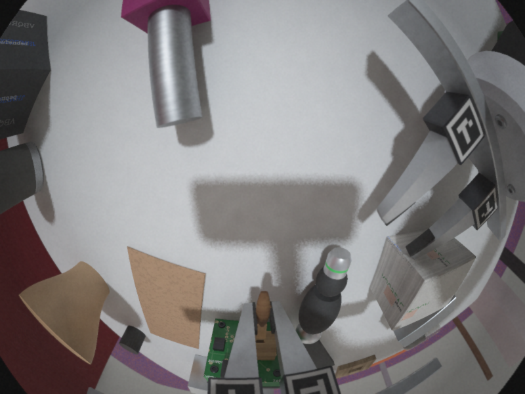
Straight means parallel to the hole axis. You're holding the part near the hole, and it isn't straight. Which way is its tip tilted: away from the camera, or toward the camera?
toward

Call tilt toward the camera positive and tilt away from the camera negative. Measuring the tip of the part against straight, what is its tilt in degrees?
+2°

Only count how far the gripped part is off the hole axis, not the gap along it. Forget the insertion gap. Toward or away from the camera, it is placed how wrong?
Too much toward the camera
